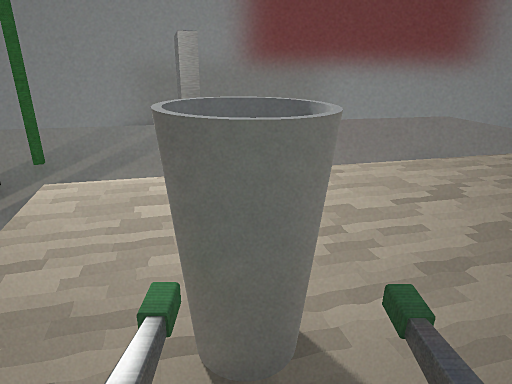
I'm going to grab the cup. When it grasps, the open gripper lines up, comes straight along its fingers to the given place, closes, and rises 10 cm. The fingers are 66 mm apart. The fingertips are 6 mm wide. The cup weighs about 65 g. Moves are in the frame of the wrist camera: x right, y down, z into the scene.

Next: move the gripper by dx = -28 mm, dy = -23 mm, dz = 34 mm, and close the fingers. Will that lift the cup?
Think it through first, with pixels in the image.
Open fingertips: [132, 215] and [286, 216]
Their height above the table: 62 mm
Way in: a finger hits the cup at [296, 243].
Answer: No.
